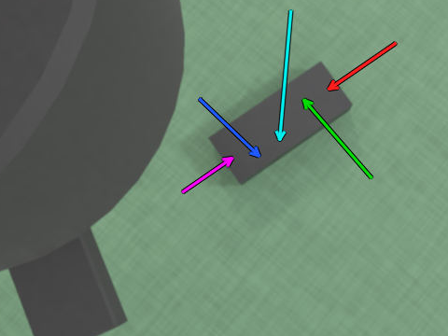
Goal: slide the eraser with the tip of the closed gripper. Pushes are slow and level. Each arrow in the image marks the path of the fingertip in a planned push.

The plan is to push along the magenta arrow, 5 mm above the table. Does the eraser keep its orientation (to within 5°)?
Yes
